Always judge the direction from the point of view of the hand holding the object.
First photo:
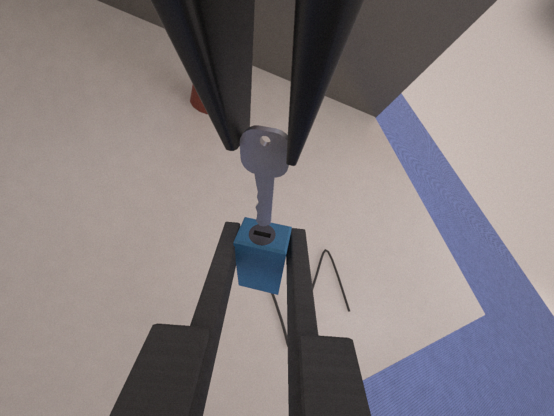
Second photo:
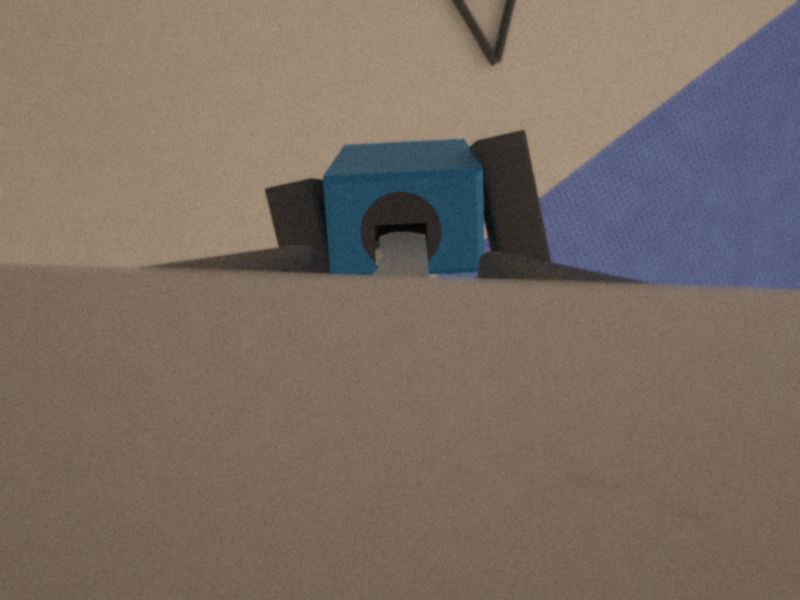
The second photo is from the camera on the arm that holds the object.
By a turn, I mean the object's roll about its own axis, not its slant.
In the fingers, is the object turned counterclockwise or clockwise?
counterclockwise
